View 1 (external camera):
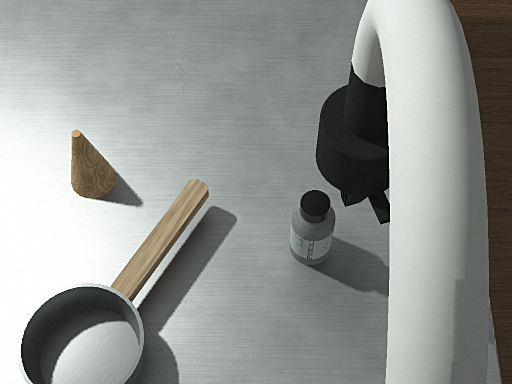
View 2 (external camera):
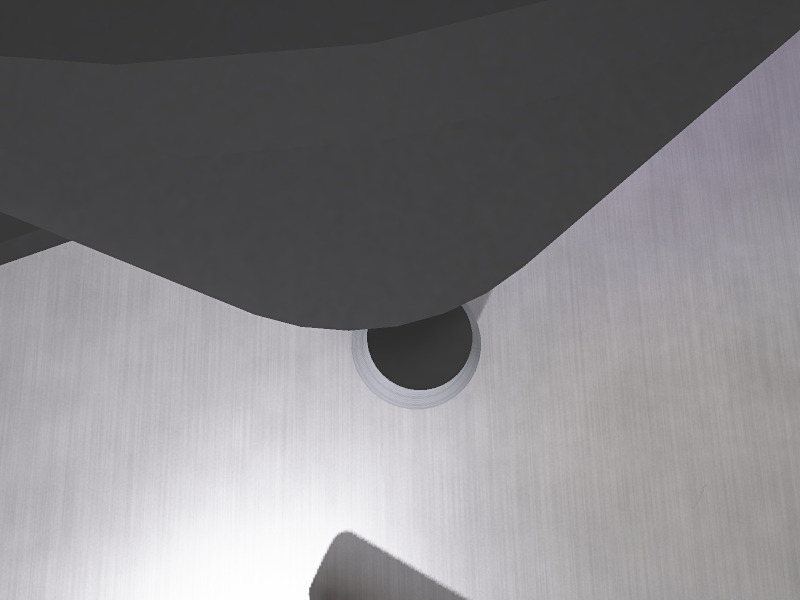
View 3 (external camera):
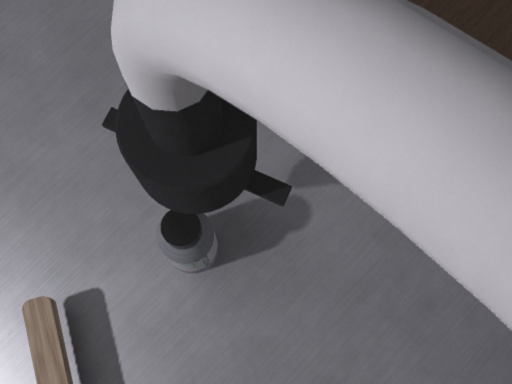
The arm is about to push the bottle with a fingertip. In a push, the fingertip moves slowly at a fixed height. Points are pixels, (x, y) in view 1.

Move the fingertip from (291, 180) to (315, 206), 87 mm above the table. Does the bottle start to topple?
Yes.
